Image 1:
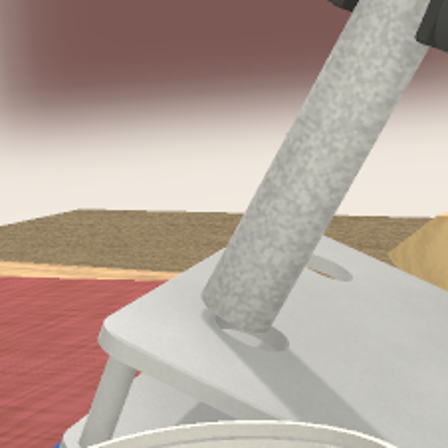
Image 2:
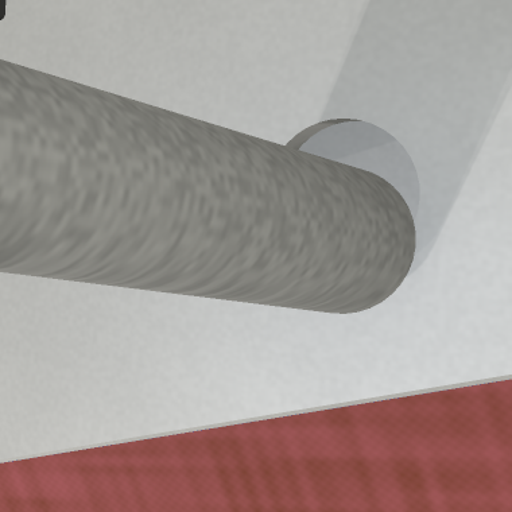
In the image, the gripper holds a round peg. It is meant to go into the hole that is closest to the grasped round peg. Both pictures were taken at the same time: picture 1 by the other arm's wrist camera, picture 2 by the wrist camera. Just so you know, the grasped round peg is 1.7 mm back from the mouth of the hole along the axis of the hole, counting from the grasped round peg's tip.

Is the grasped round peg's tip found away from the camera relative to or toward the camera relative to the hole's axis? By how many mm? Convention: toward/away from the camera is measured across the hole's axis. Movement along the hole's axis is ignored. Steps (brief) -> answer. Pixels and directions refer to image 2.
Image 2: tip at (339, 239), hole at (340, 192)
Image 1: tip at (235, 311), hole at (252, 331)
Let g be the gap along the axis, d the offset away from image 2's camera, and s the offset downward in image 2
s ≈ 4.5 mm
In image 2 it looks -0.2 mm out along the axis: 0.37 g + 0.93 d - 0.05 s = -0.2
In image 1 it looks 2.1 mm out along the axis: 0.94 g + 0.31 d + 0.16 s = 2.1
Solving: g = 1.7 mm, d = -0.6 mm
So: 0.6 mm toward
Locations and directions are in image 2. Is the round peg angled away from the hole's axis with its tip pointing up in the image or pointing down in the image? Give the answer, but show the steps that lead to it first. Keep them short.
Tip at (339, 239)
30 mm back along its center line: (156, 200)
If it were straight, that would be at (179, 240)
The difference has a component of 39.1 px up in the image
At about 13.13 px/mm, that's 39.1 / 13.13 = 3.0 mm
Its rear end leans asin(3.0 / 30) = 6° that way, so its tip points down in the image
So: Down
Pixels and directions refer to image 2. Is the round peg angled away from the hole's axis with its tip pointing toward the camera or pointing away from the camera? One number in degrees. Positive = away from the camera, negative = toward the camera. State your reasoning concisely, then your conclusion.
Tip at (339, 239)
30 mm back along its center line: (156, 200)
If it were straight, that would be at (179, 240)
The difference has a component of 25.3 px away from the camera
At about 11.96 px/mm, that's 25.3 / 11.96 = 2.1 mm
Its rear end leans asin(2.1 / 30) = 4° that way, so its tip points toward the camera
So: -4
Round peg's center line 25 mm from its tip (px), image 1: (301, 191)
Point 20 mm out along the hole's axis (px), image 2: (243, 186)
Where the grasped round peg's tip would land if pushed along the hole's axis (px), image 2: (346, 239)
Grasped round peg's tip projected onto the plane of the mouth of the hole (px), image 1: (231, 319)
